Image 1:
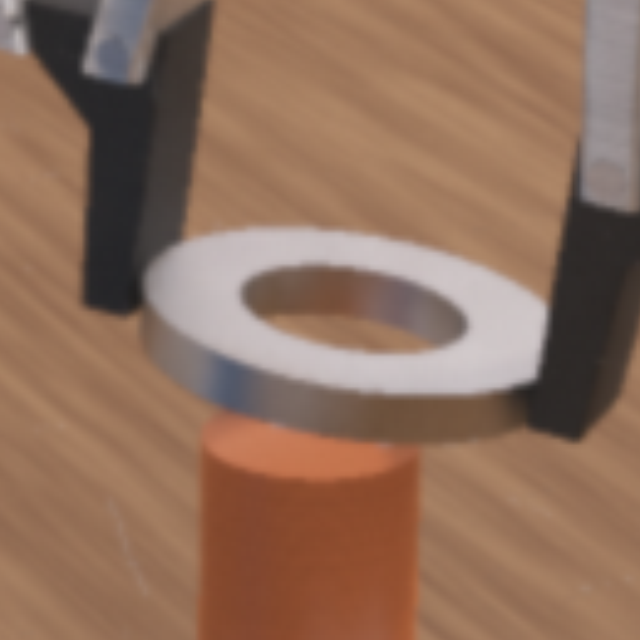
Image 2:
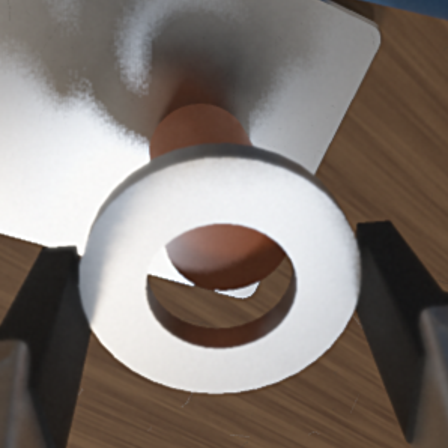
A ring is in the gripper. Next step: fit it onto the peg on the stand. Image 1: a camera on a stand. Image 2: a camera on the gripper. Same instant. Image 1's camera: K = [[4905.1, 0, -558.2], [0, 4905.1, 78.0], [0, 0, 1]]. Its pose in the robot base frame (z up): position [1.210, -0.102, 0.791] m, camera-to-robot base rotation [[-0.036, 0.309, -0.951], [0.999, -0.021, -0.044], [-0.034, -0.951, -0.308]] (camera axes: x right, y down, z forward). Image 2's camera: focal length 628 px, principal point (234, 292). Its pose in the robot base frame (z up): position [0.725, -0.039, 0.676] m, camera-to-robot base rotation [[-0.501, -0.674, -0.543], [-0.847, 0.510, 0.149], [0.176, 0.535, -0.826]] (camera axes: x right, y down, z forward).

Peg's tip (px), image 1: (311, 437)
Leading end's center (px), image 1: (345, 359)
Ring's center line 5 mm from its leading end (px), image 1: (351, 320)
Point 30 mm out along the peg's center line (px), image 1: (316, 198)
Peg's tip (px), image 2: (229, 235)
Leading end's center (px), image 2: (220, 270)
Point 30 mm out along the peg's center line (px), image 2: (262, 323)
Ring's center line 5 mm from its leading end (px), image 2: (221, 285)
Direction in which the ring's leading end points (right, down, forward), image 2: [-0.06, -0.56, 0.82]
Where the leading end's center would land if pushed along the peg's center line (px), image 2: (212, 244)
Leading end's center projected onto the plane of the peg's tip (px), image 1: (343, 437)
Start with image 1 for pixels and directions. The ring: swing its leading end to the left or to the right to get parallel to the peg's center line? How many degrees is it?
7° right
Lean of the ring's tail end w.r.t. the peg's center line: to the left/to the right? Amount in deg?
7° right
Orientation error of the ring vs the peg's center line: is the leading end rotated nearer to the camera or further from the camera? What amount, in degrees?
1° further
